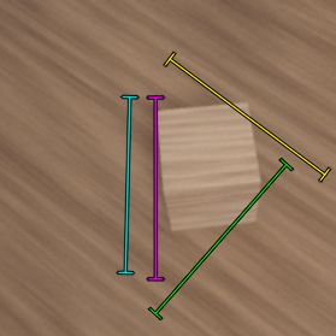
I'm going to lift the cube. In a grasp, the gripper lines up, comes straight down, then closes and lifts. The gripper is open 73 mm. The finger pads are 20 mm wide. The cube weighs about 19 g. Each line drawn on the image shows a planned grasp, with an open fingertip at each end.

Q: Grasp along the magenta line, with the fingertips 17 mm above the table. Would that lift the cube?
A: Yes.
